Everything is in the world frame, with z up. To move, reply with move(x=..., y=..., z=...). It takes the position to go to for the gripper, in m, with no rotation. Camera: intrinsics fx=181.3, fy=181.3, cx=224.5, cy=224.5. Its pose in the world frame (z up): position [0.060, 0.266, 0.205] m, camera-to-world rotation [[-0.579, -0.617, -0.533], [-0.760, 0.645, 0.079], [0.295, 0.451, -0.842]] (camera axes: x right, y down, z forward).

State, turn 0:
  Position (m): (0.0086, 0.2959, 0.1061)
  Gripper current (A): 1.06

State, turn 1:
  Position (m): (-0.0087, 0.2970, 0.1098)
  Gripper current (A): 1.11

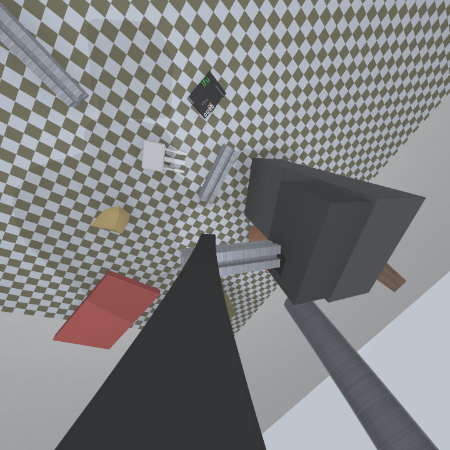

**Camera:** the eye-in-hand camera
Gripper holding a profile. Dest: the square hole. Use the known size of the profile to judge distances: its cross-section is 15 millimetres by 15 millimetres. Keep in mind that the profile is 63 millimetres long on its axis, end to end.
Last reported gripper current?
1.11 A

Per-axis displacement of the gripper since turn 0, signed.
(-0.0173, 0.0011, 0.0037)

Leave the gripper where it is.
move(x=-0.0087, y=0.2970, z=0.1098)
